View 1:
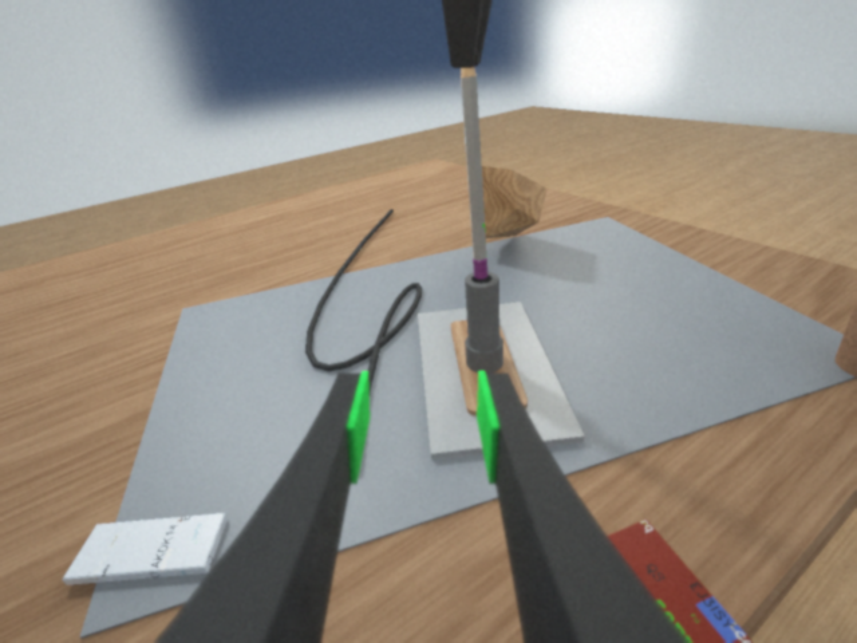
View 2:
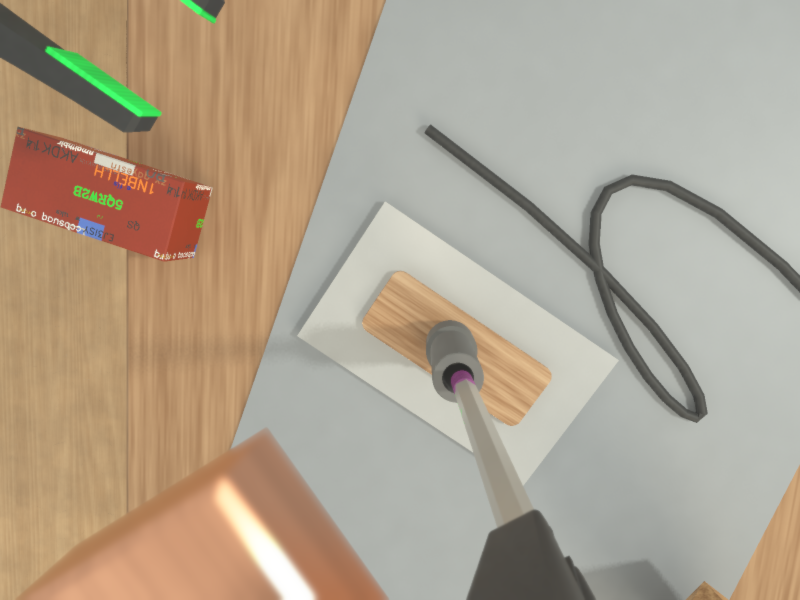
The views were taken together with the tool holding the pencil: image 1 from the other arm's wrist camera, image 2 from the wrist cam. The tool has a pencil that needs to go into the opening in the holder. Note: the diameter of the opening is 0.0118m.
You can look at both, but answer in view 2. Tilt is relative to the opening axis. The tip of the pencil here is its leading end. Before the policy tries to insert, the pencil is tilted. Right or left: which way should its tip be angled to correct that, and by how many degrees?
Right, 2 degrees
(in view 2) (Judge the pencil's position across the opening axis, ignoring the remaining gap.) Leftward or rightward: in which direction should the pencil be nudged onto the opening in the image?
Leftward
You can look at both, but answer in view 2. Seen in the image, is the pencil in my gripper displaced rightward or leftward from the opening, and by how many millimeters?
Rightward, 1.0 mm
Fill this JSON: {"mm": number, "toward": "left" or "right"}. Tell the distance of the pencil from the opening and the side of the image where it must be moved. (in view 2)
{"mm": 1.0, "toward": "left"}
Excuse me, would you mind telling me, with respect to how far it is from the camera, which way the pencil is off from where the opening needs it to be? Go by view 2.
Too far from the camera
